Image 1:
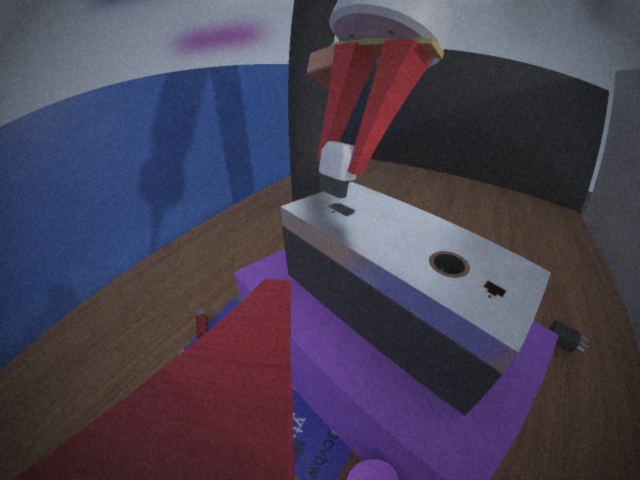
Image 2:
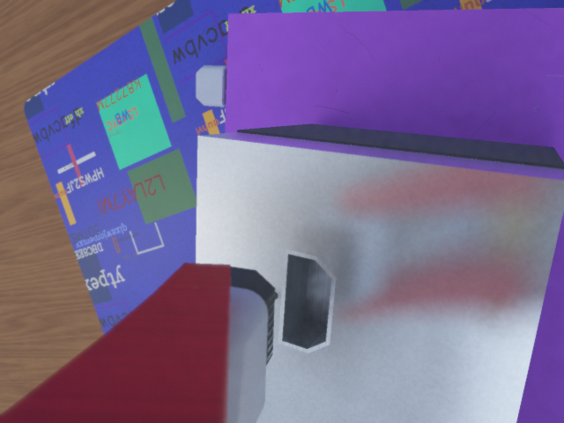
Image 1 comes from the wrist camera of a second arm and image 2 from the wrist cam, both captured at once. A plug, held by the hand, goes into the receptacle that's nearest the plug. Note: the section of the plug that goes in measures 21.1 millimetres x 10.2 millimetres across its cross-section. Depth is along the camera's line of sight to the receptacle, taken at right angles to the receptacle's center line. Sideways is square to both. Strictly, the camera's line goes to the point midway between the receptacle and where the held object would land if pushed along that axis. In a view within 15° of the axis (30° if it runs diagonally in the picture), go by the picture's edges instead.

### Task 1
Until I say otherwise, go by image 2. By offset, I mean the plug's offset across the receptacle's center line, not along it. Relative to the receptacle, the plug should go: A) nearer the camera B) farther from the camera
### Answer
A
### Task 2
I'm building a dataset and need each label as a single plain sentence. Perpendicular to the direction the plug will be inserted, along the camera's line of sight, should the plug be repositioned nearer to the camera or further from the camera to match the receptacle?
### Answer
It should be repositioned nearer to the camera.
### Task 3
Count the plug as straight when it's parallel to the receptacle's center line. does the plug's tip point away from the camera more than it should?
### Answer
yes
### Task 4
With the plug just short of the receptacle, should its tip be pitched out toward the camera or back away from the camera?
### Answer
Out toward the camera
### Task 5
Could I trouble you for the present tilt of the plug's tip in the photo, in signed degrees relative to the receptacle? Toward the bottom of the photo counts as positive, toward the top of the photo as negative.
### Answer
-9°
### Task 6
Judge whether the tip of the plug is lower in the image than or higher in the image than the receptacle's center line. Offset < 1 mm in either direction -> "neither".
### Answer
higher
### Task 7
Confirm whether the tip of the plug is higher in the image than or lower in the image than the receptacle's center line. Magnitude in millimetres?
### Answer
higher, 5 mm
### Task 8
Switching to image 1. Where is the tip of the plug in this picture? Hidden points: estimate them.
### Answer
(334,193)
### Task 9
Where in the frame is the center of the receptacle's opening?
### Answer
(341,208)
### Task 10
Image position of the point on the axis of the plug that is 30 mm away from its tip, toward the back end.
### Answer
(340,150)
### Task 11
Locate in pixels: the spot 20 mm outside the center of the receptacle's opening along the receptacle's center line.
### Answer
(341,183)
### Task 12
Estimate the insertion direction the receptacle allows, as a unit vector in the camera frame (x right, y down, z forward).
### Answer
[0.03, 0.83, 0.56]
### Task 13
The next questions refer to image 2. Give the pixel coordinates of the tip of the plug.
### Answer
(250,317)
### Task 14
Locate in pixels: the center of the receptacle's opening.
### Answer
(306,304)
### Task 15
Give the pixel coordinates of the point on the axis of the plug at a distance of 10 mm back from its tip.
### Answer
(231,341)
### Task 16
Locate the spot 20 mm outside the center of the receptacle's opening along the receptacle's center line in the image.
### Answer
(262,344)
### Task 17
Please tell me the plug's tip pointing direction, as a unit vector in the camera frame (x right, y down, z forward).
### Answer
[0.28, -0.24, 0.93]
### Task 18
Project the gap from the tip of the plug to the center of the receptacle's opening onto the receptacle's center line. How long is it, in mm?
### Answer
14 mm
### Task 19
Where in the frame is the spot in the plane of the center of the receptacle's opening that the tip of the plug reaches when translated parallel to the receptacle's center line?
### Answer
(281,293)
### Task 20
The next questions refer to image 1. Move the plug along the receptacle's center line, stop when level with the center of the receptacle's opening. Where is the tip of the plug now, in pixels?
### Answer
(334,211)
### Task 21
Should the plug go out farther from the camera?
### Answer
Yes
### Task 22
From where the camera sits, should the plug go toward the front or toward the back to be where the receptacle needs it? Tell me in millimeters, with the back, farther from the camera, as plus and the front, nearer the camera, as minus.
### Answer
+4 mm
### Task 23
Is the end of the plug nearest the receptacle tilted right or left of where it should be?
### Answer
left
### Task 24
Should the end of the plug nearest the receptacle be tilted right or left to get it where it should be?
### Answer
right
